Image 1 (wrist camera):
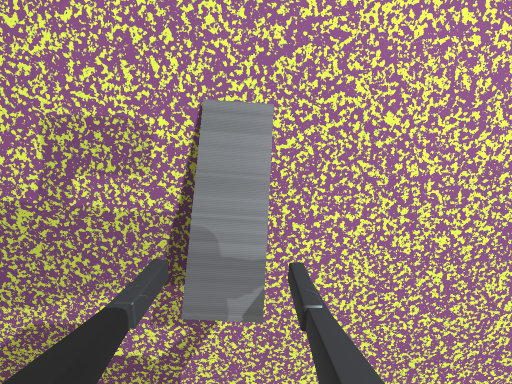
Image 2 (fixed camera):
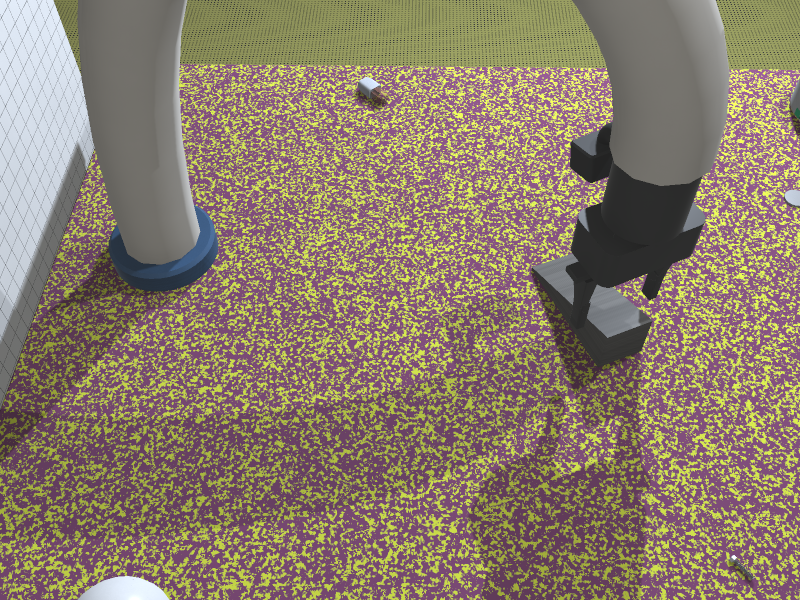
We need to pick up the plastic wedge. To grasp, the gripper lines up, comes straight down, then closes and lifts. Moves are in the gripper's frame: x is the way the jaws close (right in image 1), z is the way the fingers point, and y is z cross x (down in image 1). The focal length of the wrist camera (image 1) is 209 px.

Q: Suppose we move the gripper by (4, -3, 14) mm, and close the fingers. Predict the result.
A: It's held firmly, and lifts cleanly.

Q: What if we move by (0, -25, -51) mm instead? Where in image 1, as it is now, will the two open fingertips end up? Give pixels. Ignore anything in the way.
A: (72, 292) and (332, 297)

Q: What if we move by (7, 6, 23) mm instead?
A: (195, 256) and (292, 259)

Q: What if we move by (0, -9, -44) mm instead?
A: (101, 331) and (316, 334)

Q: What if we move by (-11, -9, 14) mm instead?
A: (157, 238) and (264, 241)

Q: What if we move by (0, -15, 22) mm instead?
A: (182, 223) and (283, 226)

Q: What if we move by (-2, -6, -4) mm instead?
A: (160, 262) and (286, 265)
